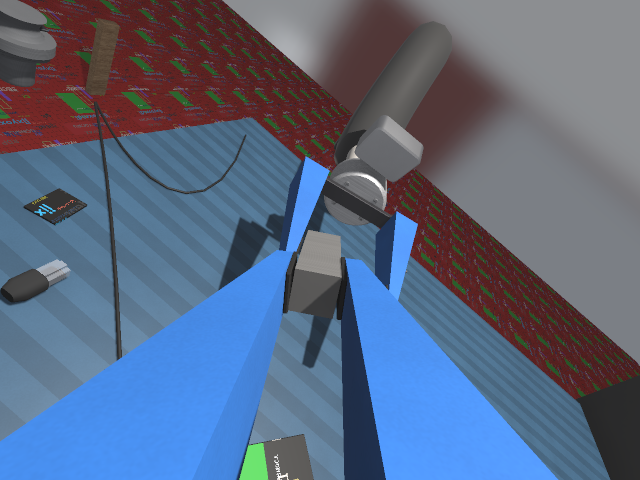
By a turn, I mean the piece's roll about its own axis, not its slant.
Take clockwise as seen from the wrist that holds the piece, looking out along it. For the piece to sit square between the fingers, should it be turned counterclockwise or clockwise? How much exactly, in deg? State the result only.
counterclockwise, 4°

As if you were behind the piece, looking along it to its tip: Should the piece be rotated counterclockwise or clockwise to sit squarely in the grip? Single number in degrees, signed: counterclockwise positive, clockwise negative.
4

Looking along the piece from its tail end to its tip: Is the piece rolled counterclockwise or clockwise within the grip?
clockwise

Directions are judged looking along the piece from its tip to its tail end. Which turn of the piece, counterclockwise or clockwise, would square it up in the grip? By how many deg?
clockwise, 4°
